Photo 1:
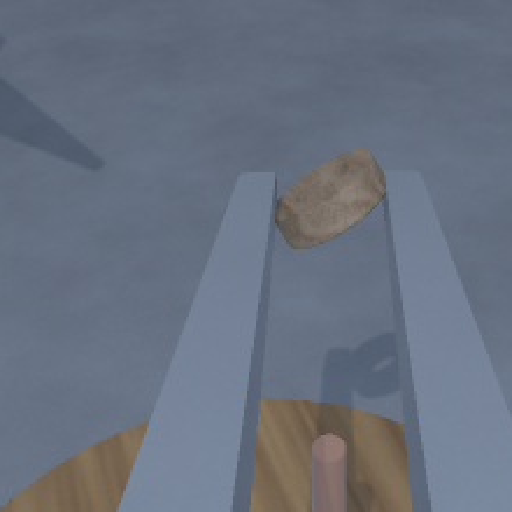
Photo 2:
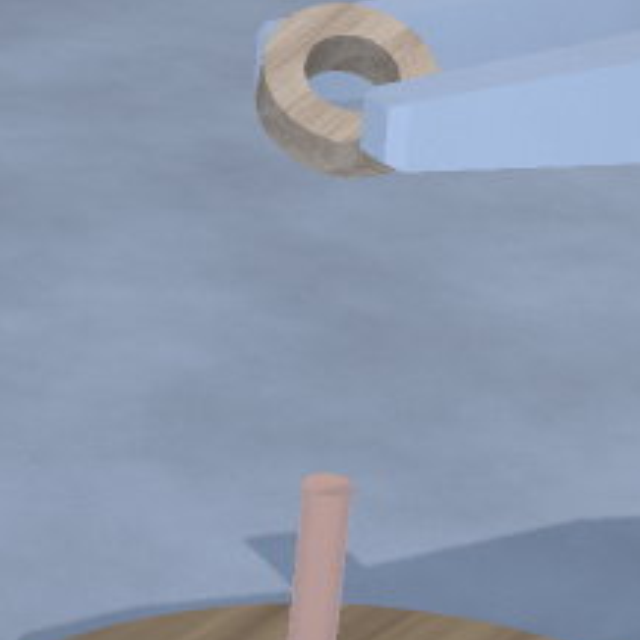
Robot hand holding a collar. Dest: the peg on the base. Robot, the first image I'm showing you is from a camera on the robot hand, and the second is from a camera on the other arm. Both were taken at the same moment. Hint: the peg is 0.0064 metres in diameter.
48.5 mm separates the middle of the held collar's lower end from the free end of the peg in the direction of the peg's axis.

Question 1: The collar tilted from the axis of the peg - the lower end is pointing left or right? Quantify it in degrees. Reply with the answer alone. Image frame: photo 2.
left, 7°

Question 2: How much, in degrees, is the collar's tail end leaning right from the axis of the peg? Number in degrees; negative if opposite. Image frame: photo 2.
7

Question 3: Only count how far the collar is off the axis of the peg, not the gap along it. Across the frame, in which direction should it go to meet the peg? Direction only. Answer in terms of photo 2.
right

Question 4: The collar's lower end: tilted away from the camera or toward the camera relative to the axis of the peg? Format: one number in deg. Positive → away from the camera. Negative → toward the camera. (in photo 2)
32
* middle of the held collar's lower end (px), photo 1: (338,212)
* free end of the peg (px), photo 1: (328,448)
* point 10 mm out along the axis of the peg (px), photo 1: (328,403)
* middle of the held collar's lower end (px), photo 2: (342,108)
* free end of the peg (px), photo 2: (328,484)
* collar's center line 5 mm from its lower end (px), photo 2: (350,79)
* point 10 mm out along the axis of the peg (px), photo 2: (335,413)
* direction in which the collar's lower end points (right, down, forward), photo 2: [-0.17, 0.44, 0.88]
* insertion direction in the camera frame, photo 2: [-0.08, 0.85, 0.52]
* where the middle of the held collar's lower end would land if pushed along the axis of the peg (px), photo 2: (306,480)
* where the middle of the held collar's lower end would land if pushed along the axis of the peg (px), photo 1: (339,439)

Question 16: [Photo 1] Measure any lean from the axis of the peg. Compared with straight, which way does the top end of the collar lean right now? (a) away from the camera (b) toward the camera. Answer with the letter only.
a

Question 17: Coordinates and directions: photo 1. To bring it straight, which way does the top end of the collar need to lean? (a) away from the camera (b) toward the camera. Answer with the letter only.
b
